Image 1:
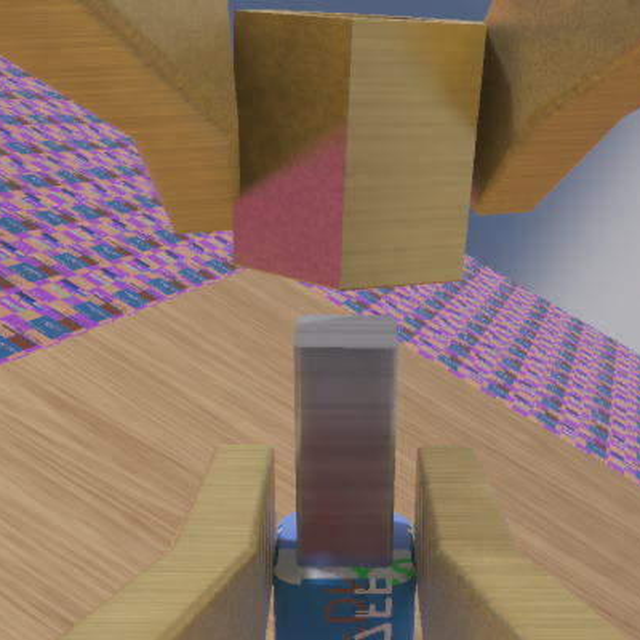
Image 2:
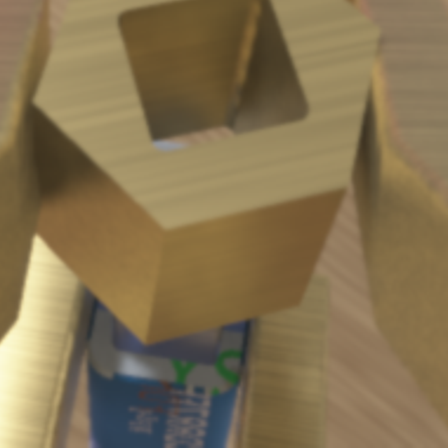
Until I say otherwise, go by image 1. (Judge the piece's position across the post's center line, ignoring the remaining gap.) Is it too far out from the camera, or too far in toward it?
Too far in toward the camera, 5 mm.
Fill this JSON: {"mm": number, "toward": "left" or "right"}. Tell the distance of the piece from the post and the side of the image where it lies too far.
{"mm": 1, "toward": "right"}
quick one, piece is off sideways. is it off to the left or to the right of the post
to the right
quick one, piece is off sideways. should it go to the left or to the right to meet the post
to the left
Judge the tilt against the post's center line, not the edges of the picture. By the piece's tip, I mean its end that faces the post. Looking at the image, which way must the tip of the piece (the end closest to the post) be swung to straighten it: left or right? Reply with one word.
right
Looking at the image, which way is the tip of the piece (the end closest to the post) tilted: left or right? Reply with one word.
left
